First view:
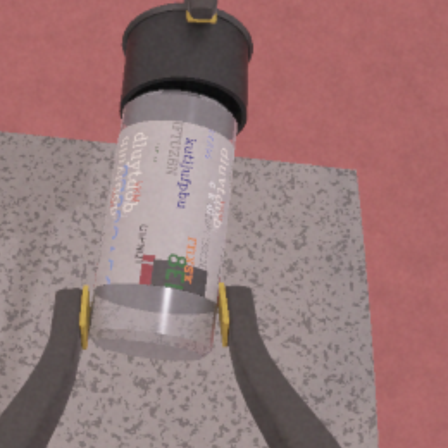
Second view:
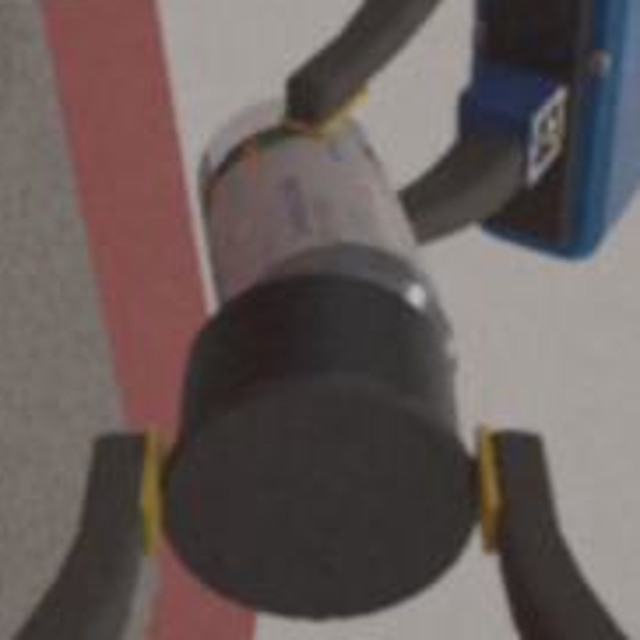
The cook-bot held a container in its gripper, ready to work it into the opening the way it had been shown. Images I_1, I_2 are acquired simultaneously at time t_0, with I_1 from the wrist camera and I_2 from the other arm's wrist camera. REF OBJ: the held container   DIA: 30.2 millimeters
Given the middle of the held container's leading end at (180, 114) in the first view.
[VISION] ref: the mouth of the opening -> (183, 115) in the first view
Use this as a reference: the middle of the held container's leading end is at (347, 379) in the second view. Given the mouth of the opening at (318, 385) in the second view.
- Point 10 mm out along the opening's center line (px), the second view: (318, 341)
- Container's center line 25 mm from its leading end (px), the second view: (320, 287)
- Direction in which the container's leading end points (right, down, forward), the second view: [0.16, 0.41, -0.90]
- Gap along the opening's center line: 2.2 mm
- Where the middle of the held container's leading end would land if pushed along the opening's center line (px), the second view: (348, 389)
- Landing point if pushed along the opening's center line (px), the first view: (181, 107)

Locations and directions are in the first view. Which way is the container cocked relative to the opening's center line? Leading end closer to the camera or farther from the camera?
Closer

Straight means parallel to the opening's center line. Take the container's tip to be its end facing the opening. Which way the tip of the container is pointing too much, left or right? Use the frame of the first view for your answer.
It points too much to the right.

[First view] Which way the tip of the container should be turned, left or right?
It should be turned to the left.

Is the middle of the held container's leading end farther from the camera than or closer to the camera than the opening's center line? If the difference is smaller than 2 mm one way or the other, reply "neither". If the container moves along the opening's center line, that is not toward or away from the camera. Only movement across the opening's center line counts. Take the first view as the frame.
Closer

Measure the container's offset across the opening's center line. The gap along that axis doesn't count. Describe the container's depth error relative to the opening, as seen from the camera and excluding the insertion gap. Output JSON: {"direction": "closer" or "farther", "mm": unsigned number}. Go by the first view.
{"direction": "closer", "mm": 3.8}

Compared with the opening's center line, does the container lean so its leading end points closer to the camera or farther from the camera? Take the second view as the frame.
Closer

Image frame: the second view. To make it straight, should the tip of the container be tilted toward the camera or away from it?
The tip should be tilted 4° away from the camera.

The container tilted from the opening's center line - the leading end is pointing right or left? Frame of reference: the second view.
Right
